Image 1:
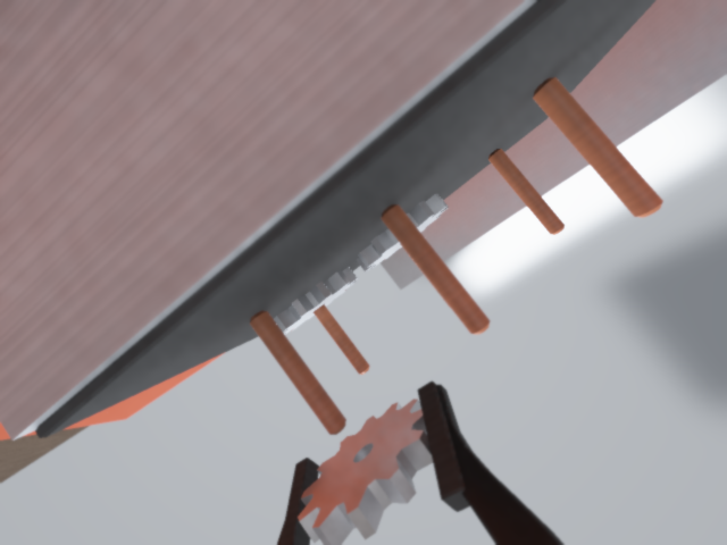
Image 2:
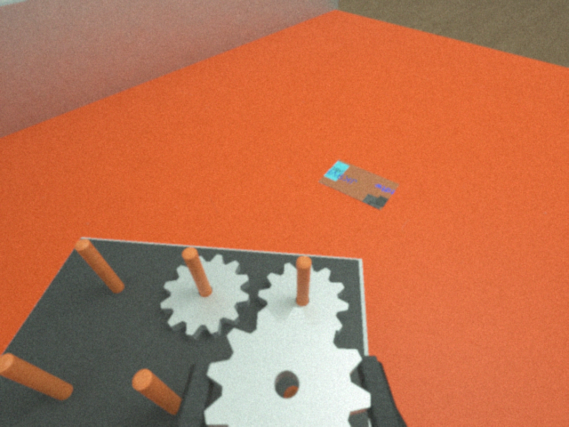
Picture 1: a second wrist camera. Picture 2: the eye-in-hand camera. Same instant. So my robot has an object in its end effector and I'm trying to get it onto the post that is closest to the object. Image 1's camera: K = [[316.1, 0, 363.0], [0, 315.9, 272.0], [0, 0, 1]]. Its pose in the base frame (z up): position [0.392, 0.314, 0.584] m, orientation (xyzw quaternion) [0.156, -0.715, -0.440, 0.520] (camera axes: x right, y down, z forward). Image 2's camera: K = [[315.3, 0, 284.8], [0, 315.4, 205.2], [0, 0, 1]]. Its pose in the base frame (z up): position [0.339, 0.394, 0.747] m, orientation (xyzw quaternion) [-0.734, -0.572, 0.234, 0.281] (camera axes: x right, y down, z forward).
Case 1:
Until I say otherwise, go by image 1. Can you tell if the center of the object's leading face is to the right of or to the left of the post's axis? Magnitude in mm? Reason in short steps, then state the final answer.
Leading end at (363, 452), post at (340, 429)
Gap along the axis ≈ 10.5 mm
Pushed straight on, it lands at (344, 427)
Its miss has a component of 5.3 px right
Scale that way ≈ 3.09 px/mm
Offset = 5.3 / 3.09 = 1.7 mm
Final answer: 1.7 mm right

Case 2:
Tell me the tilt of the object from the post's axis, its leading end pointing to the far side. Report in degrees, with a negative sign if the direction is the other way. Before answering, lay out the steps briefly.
Leading end at (363, 452)
10 mm back along its center line: (380, 477)
If it were straight, that would be at (381, 477)
The difference has a component of 0.1 px to the far side
At about 1.33 px/mm, that's 0.1 / 1.33 = 0.1 mm
Its back end leans asin(0.1 / 10) = 1° that way, so its leading end points to the near side
Final answer: -1

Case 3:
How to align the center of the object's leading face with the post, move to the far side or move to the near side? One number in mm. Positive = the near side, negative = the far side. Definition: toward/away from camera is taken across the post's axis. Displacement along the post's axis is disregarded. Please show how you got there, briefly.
Leading end at (363, 452), post at (340, 429)
Gap along the axis ≈ 10.5 mm
Pushed straight on, it lands at (344, 427)
Its miss has a component of 1.2 px to the near side
Scale that way ≈ 0.76 px/mm
Offset = 1.2 / 0.76 = 1.6 mm
Final answer: -1.6

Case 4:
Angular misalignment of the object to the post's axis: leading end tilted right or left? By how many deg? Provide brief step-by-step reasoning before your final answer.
Leading end at (363, 452)
10 mm back along its center line: (380, 477)
If it were straight, that would be at (381, 477)
The difference has a component of 0.3 px left
At about 3.16 px/mm, that's 0.3 / 3.16 = 0.1 mm
Its back end leans asin(0.1 / 10) = 1° that way, so its leading end points right
Final answer: 1° right
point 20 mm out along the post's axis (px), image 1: (375, 478)
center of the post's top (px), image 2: (293, 396)
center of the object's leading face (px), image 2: (286, 390)
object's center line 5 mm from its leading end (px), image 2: (286, 386)
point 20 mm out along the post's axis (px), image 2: (293, 381)
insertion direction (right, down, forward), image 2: [0.02, 0.68, 0.73]
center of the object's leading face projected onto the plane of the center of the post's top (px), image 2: (287, 397)

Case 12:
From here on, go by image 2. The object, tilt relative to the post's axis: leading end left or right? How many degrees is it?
1° left
